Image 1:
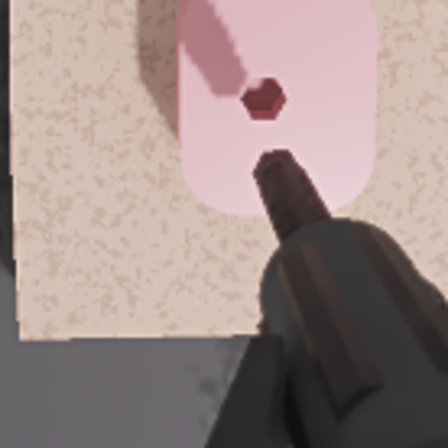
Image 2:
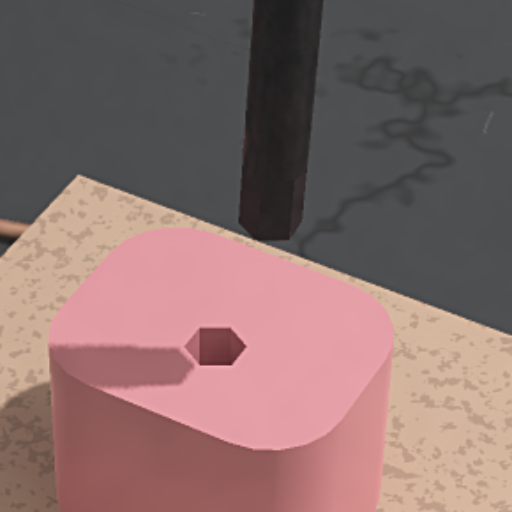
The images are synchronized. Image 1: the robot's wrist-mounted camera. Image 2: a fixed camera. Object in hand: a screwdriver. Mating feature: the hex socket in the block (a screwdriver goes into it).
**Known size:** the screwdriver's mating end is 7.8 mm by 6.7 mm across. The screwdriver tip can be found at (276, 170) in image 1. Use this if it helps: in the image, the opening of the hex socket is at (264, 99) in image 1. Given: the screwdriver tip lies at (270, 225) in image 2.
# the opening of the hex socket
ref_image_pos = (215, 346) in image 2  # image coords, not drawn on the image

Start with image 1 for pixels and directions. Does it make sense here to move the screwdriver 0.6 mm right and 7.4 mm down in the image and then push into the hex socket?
Not yet. That move goes the wrong way. Twist the screwdriver 4° clockwise, as seen from its rear end. Shift the screwdriver 0.6 mm right and 7.4 mm up in the image. Then slide it straight in.
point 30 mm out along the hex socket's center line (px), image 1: (283, 129)
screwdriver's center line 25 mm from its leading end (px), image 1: (298, 214)
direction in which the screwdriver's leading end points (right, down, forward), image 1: [-0.27, -0.20, 0.94]
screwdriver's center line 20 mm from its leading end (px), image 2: (280, 93)
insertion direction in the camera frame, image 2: [0.00, 0.71, 0.70]
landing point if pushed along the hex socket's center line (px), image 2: (264, 367)
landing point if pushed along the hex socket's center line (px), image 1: (262, 142)
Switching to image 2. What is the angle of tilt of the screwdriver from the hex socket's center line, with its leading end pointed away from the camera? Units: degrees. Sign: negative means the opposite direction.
0
